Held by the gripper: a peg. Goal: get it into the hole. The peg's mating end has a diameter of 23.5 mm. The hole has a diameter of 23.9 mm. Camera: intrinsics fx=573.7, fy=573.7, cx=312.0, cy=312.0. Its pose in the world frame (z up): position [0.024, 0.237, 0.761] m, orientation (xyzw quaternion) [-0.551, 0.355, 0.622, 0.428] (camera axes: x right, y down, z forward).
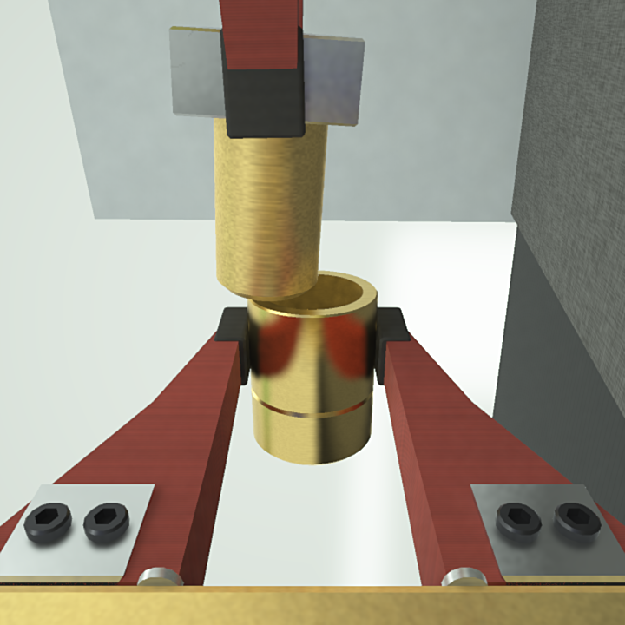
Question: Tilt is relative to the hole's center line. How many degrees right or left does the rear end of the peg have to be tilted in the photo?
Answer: 3° left.
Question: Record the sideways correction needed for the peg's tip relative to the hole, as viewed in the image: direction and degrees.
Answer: Right, 3°
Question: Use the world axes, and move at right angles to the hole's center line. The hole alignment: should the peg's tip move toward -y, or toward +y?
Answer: +y
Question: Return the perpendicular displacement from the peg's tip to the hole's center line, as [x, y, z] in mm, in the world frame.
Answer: [-0.3, 1.5, -10.5]
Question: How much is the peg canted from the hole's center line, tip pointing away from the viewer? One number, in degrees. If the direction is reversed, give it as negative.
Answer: +4
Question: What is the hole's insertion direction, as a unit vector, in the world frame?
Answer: [-1.00, 0.00, 0.03]
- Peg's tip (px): (267, 283)
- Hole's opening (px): (312, 290)
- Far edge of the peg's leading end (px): (268, 267)
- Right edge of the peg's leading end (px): (308, 285)
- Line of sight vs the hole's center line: 69°
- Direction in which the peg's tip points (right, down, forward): [-0.06, 0.89, 0.44]
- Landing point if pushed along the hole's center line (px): (267, 290)
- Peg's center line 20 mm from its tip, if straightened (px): (264, 198)
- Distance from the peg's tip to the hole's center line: 10.6 mm
